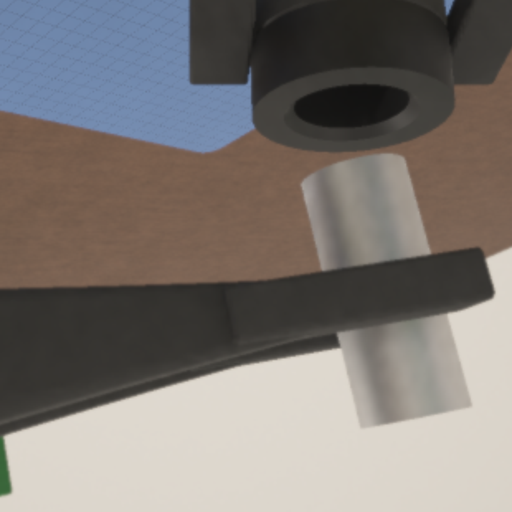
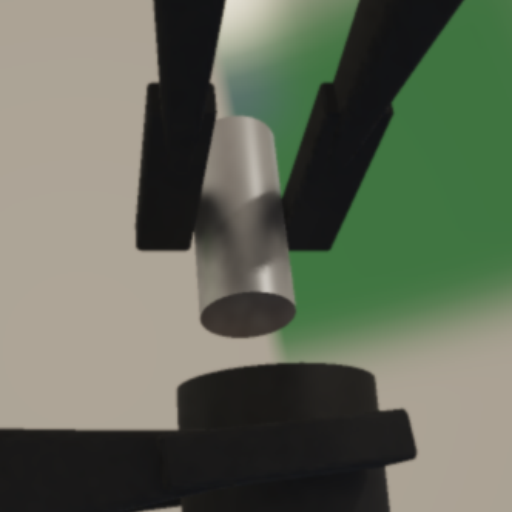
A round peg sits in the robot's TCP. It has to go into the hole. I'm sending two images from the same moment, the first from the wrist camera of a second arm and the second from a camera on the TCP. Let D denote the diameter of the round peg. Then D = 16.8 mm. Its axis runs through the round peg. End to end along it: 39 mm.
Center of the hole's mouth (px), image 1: (351,114)
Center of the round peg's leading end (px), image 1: (352,173)
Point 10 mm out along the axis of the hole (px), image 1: (355,169)
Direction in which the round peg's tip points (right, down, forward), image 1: [-0.19, -0.95, 0.25]
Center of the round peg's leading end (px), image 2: (247,316)
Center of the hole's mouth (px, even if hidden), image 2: (273,387)
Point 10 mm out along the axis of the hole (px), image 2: (269,332)
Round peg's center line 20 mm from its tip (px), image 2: (238,224)
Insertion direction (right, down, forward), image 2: [0.01, 0.96, -0.27]
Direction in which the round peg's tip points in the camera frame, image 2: [-0.01, 0.89, -0.46]
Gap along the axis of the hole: 12.5 mm
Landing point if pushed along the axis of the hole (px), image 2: (252,384)
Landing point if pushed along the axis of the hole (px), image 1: (348,102)
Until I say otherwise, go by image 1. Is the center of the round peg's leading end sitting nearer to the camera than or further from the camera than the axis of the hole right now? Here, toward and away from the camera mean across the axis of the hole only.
Nearer
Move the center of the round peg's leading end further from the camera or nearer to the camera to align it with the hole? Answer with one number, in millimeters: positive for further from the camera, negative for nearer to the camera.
4.8
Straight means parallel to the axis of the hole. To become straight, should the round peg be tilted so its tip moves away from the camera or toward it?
It should be tilted so its tip moves away from the camera.
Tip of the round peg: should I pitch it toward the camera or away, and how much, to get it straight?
Away, 6°
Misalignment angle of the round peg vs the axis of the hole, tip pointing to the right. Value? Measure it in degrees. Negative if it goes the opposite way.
-10
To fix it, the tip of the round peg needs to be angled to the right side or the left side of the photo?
It needs to be angled to the right side.
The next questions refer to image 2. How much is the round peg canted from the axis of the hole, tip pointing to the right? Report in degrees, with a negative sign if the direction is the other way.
2
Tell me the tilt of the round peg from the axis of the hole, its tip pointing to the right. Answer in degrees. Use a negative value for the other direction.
2
